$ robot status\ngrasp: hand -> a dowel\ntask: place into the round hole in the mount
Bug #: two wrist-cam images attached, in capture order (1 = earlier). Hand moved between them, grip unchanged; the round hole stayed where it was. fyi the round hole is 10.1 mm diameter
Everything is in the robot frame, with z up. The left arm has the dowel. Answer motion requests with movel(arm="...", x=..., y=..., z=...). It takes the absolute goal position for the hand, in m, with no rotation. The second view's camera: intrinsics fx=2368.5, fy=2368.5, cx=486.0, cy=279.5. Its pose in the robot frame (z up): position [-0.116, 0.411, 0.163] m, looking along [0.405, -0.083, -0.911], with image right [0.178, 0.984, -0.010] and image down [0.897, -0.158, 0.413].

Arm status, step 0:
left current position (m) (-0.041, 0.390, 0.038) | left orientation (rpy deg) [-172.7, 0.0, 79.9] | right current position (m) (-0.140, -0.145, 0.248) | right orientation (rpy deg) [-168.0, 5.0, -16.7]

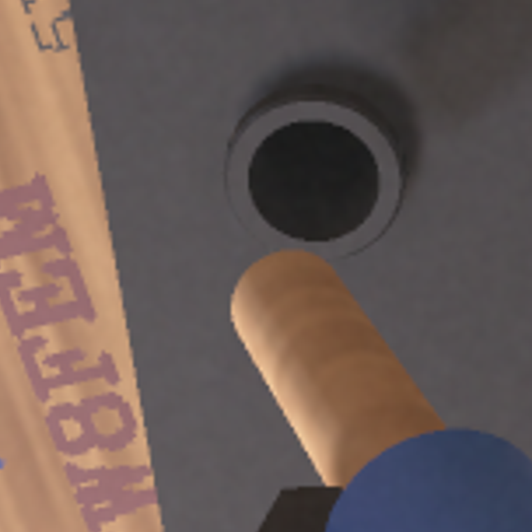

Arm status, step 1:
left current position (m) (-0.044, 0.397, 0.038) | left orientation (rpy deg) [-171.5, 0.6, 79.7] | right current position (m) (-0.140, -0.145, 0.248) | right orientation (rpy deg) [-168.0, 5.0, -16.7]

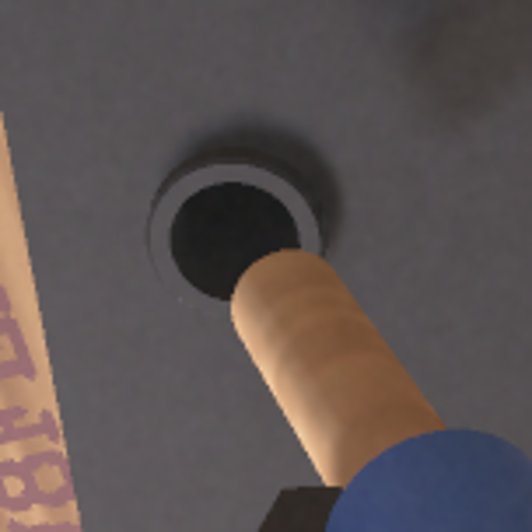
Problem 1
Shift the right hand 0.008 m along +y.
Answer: movel(arm="right", x=-0.140, y=-0.137, z=0.248)
